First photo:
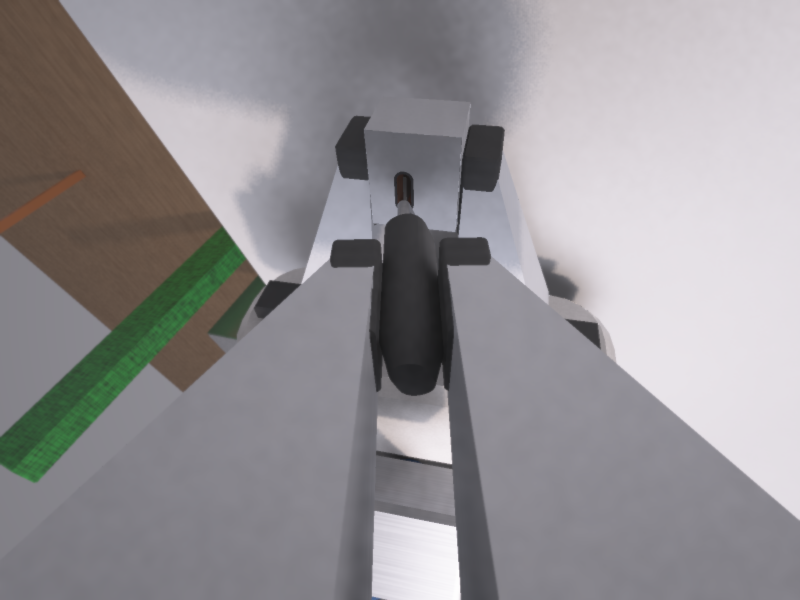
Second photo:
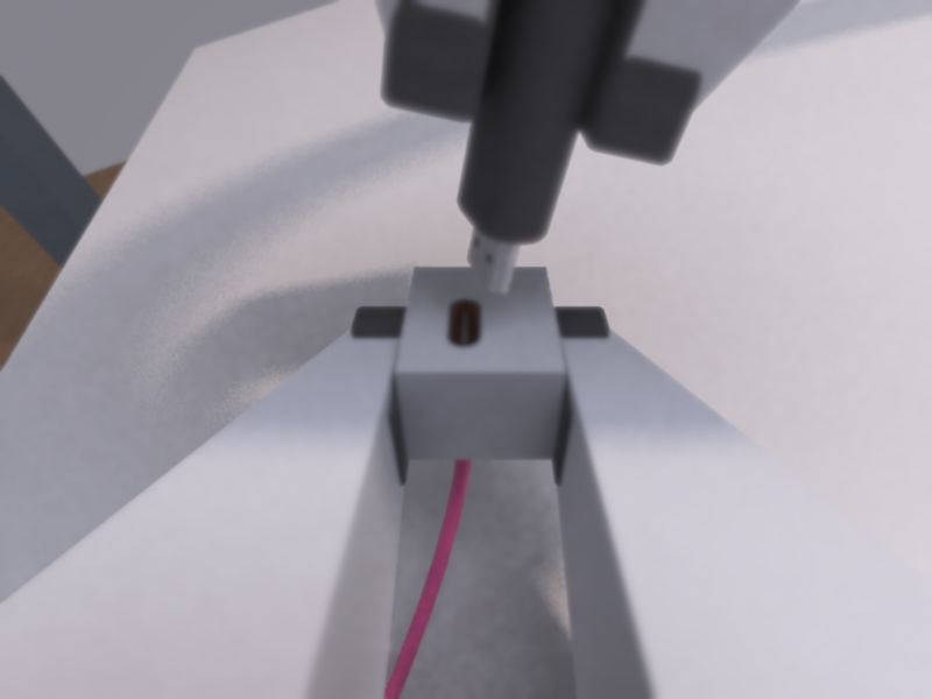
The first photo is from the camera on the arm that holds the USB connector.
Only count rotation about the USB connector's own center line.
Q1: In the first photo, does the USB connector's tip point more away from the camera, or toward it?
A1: away

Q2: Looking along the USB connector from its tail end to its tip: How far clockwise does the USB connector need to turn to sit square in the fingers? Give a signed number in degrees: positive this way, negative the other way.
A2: 23

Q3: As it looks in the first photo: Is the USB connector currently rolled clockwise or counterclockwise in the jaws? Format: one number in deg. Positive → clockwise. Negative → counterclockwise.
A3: -23

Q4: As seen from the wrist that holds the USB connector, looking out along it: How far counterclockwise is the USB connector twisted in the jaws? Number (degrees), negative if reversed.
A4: 23

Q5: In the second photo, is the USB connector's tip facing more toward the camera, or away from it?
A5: away
